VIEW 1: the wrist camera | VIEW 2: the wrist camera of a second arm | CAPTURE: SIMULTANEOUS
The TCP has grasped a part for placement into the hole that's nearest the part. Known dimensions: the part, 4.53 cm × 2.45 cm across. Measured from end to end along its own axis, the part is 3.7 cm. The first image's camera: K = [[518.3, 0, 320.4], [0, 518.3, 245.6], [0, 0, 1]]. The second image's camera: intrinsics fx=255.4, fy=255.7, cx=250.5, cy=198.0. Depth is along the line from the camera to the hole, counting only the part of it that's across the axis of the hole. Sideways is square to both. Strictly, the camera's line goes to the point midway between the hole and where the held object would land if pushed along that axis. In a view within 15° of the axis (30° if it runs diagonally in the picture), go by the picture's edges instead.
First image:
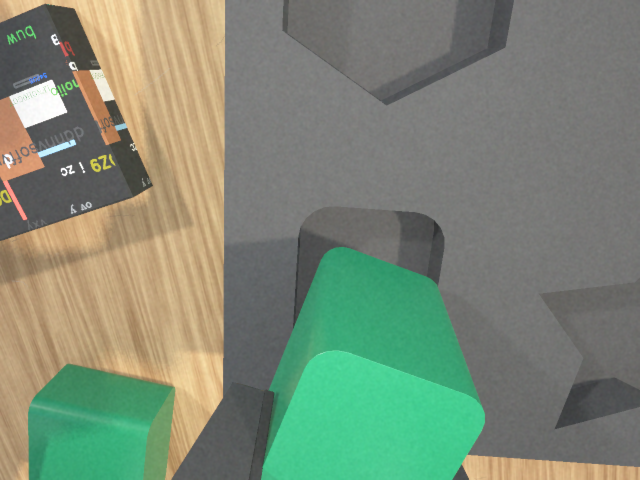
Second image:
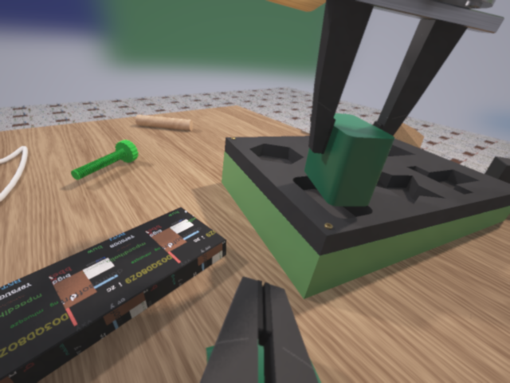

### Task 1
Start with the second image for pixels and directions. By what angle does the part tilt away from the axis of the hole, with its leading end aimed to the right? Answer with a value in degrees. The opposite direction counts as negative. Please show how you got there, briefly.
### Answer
Leading end at (333,185)
30 mm back along its center line: (347,137)
If it were straight, that would be at (349,136)
The difference has a component of 1.5 px to the left
At about 1.92 px/mm, that's 1.5 / 1.92 = 0.8 mm
Its tail end leans asin(0.8 / 30) = 2° that way, so its leading end points to the right
=> 2

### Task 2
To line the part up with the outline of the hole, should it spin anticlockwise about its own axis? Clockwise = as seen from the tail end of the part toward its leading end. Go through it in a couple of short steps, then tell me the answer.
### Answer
Across its leading end, its midline runs from (314,185) to (351,185)
Matched to the hole, that would run from (317,188) to (348,182)
So it's rolled about 16° clockwise
=> yes

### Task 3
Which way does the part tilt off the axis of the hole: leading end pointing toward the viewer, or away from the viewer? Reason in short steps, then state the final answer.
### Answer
If it were straight, the part would be seen about 66° from end-on
It's seen about 65° from end-on
Its tail end leans 66 - 65 = 1° toward the viewer, so its leading end points away from the viewer
=> away

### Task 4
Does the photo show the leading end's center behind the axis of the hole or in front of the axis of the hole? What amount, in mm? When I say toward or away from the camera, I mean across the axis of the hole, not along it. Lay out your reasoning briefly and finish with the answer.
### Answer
The second image: leading end at (333,185), hole at (329,193)
The first image: leading end at (345,356), hole at (362,321)
Let g be the gap along the axis, d the offset away from the second image's camera, and s the offset to the right in the second image
s ≈ 0.5 mm
In the second image it looks 5.4 mm out along the axis: 0.9 g + 0.43 d = 5.4
In the first image it looks -4.4 mm across the axis (right is positive): 0.86 d + 0.52 s = -4.4
Solving: g = 8.6 mm, d = -5.4 mm
=> in front, 5.4 mm

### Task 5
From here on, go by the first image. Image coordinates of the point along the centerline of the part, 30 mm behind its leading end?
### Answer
(343,463)

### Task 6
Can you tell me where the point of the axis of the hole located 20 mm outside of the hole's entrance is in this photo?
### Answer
(368,373)

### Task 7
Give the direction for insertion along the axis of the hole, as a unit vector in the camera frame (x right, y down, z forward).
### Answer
[0.02, -0.35, 0.94]

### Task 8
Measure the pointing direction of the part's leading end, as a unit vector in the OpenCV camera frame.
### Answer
[0.06, -0.34, 0.94]

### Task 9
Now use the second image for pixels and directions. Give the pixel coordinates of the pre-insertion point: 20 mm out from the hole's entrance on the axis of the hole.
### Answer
(339,164)

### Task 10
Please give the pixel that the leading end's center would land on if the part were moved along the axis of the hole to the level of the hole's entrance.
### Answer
(329,197)

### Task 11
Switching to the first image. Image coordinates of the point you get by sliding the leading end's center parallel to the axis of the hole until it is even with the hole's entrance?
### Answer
(344,335)

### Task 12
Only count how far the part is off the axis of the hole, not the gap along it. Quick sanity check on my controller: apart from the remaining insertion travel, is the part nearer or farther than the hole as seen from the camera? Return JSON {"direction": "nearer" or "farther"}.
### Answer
{"direction": "farther"}

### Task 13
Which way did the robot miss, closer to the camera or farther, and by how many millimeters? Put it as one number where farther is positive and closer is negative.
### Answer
+3.3 mm

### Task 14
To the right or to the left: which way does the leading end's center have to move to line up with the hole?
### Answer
right

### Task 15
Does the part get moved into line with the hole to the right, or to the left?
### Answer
right
